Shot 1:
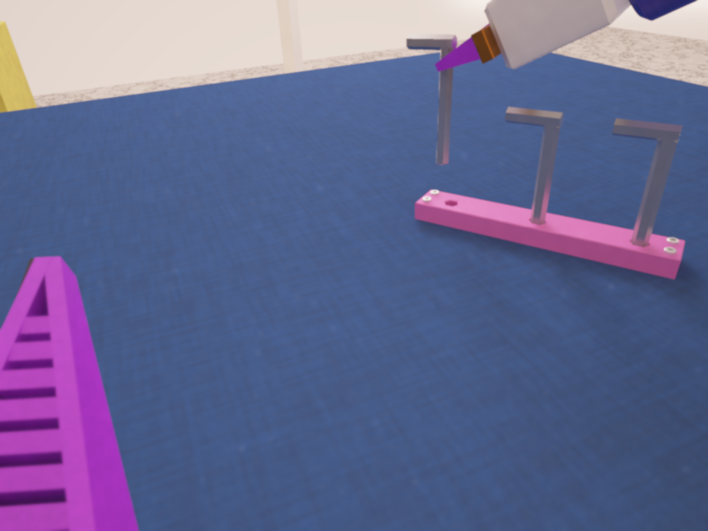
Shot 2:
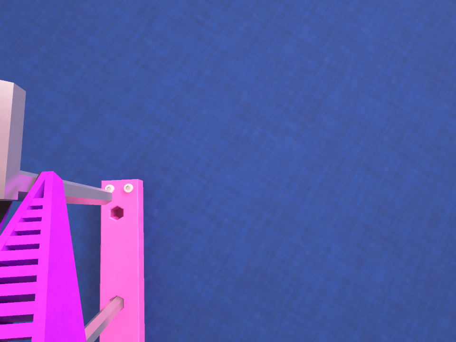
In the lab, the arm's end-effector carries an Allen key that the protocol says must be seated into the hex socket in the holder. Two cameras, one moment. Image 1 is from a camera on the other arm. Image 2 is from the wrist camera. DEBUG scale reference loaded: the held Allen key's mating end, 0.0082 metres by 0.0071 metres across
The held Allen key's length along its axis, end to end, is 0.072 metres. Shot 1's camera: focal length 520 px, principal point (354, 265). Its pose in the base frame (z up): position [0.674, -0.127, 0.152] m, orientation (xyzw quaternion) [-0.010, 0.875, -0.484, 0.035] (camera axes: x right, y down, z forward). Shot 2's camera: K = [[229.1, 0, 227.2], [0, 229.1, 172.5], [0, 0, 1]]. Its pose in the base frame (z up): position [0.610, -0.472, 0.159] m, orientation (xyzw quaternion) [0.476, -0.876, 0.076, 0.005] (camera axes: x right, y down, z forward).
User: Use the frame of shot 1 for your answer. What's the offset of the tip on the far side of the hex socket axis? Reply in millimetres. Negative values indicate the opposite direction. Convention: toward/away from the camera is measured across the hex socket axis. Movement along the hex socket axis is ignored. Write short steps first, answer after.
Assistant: Shot 1: tip at (442, 163), hex socket at (451, 202)
Shot 2: tip at (105, 197), hex socket at (116, 213)
Let g be the gap along the axis, d the offset away from shot 1's camera, and s the offset to the right in shot 1
s ≈ -6.9 mm
In shot 1 it looks 23.7 mm out along the axis: 0.9 g + 0.43 d = 23.7
In shot 2 it looks 4.8 mm out along the axis: 0.36 g - 0.88 d - 0.32 s = 4.8
Solving: g = 23.2 mm, d = 6.5 mm
Answer: 6.5
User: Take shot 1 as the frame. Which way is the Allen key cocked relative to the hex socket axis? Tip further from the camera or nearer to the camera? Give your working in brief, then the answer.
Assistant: If it were straight, the Allen key would be seen about 69° from end-on
It's seen about 73° from end-on
Its tail end leans 73 - 69 = 4° further from the camera, so its tip points nearer to the camera
Answer: nearer
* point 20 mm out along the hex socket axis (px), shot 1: (453, 172)
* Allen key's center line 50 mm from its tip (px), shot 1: (446, 76)
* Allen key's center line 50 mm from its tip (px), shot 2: (43, 189)
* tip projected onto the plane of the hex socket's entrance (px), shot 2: (122, 198)
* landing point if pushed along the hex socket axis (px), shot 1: (440, 198)
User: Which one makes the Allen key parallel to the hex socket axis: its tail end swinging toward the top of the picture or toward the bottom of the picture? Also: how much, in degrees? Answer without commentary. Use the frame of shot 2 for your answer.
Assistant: down, 2 degrees
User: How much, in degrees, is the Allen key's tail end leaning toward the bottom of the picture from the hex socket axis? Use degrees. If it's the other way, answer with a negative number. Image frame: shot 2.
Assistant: -2
